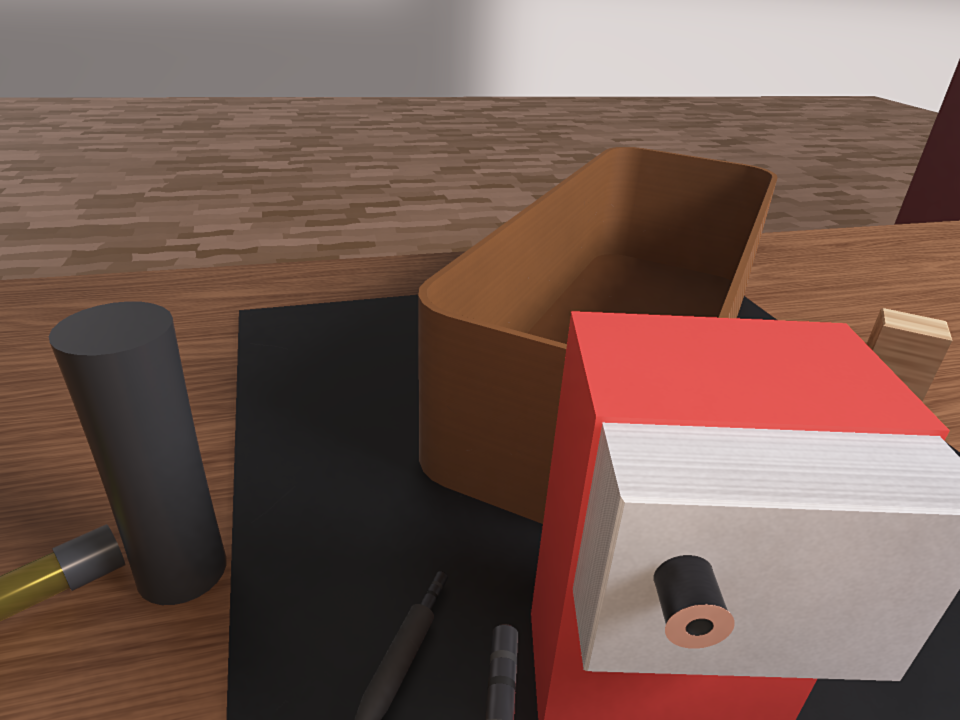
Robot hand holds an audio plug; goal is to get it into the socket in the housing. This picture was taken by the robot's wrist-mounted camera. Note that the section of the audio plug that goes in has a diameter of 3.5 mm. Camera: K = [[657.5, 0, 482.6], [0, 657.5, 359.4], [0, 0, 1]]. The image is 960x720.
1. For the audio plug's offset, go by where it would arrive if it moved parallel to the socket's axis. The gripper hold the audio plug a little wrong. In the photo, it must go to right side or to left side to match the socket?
Right side
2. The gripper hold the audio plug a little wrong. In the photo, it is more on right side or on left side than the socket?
Left side
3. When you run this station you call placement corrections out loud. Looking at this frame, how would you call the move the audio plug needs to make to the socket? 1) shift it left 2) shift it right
2
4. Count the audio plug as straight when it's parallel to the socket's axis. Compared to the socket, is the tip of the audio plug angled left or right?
Right.
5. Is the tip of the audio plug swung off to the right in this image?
Yes.
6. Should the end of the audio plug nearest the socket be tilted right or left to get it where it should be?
left
